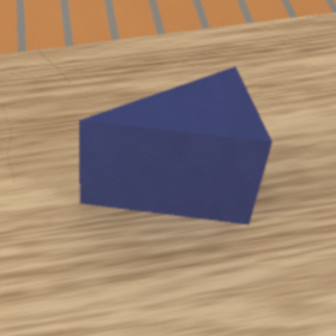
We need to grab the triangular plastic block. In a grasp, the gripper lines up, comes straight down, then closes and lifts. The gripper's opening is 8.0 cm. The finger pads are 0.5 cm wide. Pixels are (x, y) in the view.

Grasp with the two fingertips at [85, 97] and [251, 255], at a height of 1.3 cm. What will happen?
It's held firmly, and lifts cleanly.
